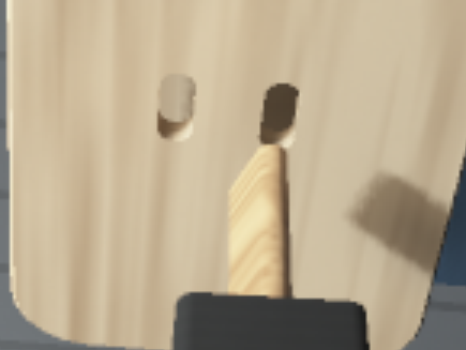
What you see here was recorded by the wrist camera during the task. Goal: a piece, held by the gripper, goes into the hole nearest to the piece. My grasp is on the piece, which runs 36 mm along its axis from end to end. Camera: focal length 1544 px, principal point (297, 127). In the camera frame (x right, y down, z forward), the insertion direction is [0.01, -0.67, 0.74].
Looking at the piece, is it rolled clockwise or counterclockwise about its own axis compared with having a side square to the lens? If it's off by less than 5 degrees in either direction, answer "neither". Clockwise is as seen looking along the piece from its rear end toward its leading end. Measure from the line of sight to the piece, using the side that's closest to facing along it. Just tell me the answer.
clockwise

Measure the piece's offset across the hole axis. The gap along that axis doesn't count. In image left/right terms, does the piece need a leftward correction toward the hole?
No

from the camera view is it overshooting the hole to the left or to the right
to the left

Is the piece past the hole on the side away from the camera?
Yes

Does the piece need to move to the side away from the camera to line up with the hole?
No

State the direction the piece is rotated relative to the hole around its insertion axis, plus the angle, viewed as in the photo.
clockwise, 22°

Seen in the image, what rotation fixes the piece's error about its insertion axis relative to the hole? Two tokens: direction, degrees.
anticlockwise 22

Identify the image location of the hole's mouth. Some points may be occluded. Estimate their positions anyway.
(279, 117)

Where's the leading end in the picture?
(258, 174)

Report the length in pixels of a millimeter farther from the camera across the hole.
8.1

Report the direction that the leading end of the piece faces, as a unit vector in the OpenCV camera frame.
[-0.03, -0.68, 0.74]

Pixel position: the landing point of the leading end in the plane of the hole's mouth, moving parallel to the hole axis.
(260, 122)
